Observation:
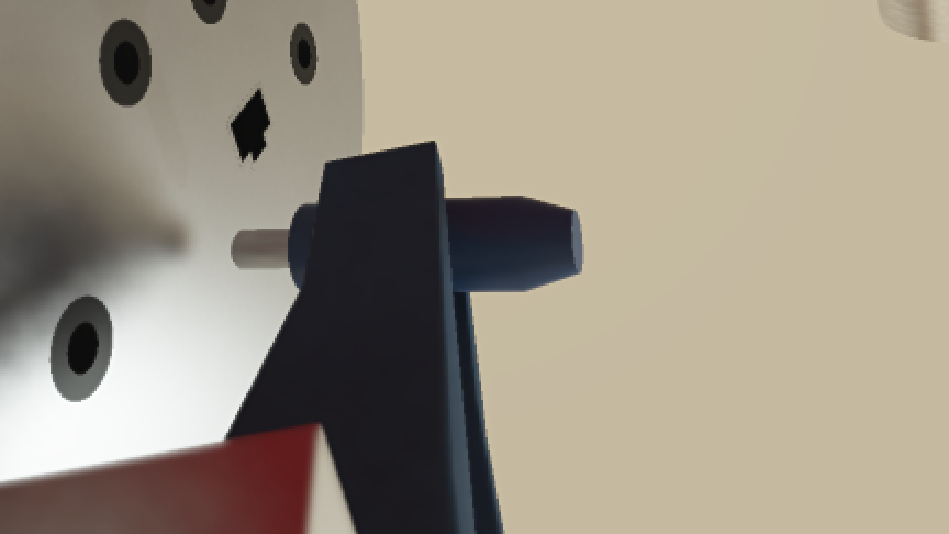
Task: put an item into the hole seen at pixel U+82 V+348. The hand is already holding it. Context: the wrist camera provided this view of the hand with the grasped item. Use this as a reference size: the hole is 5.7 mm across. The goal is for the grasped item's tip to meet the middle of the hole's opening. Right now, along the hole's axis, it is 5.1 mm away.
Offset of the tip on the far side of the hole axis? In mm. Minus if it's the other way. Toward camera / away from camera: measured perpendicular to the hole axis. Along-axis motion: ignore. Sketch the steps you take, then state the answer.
Tip at [237, 249], hole at [82, 348]
Gap along the axis ≈ 5.1 mm
Pushed straight in, it lands at [206, 250]
Its miss has a component of 114.7 px further from the camera
Scale that way ≈ 4.28 px/mm
Offset = 114.7 / 4.28 = 26.8 mm
Final answer: +26.8
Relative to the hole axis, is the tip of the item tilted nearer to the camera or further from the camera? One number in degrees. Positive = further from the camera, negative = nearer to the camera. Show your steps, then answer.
If it were straight, the item would be seen about 61° from end-on
It's seen about 61° from end-on
Its rear end leans 61 - 61 = 0°
Final answer: 0
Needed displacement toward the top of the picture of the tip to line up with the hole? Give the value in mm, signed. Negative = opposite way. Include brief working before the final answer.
Tip at [237, 249], hole at [82, 348]
Gap along the axis ≈ 5.1 mm
Pushed straight in, it lands at [206, 250]
Its miss has a component of 96.5 px toward the top of the picture
Scale that way ≈ 8.04 px/mm
Offset = 96.5 / 8.04 = 12.0 mm
Final answer: -12.0
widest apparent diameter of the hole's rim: 53 px
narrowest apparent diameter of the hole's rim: 30 px
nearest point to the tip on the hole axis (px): [119, 348]
